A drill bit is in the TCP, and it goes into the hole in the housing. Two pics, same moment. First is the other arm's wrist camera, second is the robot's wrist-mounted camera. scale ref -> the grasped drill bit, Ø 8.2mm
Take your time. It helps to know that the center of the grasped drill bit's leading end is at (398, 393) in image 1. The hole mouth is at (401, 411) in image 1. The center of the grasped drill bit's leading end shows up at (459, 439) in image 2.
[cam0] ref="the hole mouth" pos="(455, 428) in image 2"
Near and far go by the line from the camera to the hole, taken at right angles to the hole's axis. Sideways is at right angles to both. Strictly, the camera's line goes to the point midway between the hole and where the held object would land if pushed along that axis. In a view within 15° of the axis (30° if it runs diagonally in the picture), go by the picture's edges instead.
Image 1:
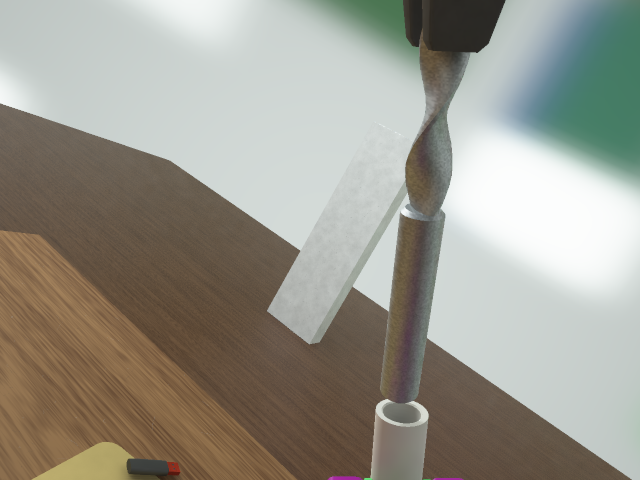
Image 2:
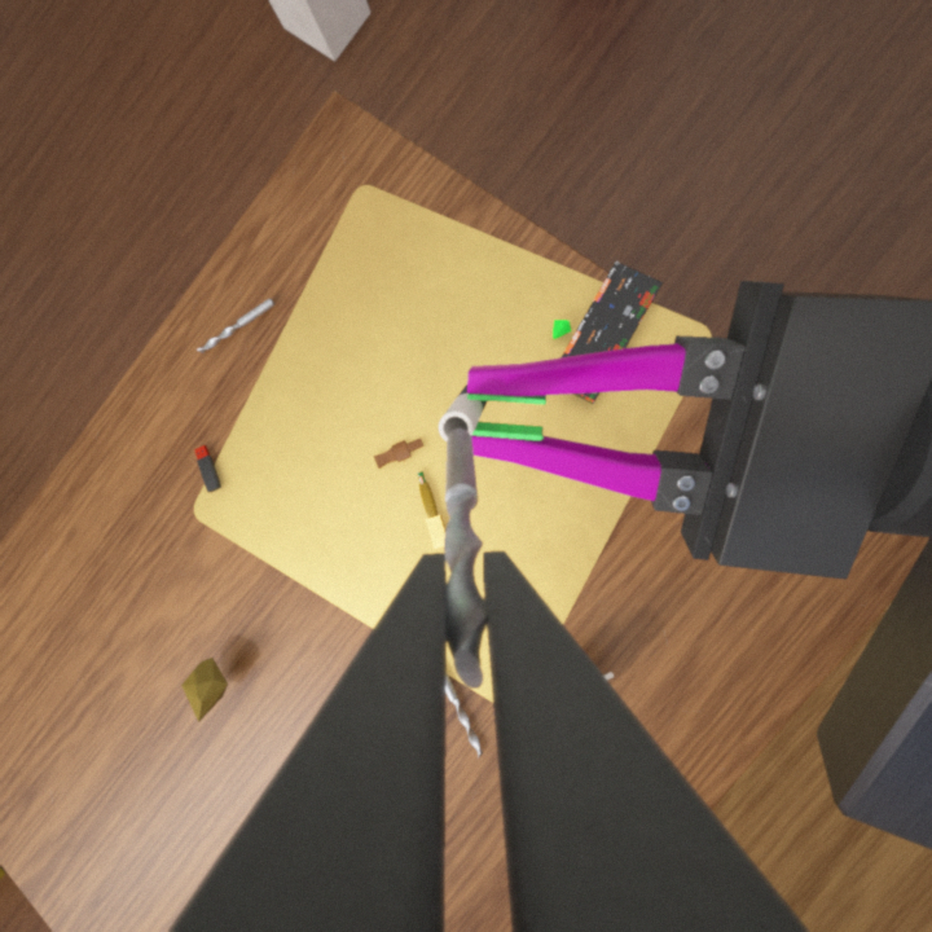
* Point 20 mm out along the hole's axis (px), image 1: (409, 328)
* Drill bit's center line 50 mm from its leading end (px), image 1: (428, 167)
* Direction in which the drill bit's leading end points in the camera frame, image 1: [-0.04, 0.91, 0.42]
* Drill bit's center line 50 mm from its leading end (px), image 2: (462, 516)
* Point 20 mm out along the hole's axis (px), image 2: (443, 449)
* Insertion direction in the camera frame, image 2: [0.17, -0.39, 0.91]
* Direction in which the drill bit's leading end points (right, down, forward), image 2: [-0.03, -0.40, 0.91]
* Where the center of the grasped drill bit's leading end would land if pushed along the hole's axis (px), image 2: (462, 433)
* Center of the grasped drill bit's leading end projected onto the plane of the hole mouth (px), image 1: (396, 417)
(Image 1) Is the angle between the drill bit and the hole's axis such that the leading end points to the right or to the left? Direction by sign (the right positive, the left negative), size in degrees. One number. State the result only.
-2
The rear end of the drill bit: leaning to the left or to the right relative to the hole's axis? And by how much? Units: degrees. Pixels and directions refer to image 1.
Right, 2°
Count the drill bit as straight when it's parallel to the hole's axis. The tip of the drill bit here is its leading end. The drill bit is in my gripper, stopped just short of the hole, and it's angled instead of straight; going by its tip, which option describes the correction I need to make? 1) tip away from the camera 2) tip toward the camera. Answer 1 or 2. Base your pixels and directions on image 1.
2
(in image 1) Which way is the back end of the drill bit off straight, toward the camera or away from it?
Toward the camera, by 11°.
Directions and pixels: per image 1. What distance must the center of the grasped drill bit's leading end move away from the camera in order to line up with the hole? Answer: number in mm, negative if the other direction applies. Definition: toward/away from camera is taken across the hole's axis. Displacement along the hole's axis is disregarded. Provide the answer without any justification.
2.7
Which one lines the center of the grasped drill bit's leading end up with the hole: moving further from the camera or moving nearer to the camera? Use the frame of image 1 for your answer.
Further
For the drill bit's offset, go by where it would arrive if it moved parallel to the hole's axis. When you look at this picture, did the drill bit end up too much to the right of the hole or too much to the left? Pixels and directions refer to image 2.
right
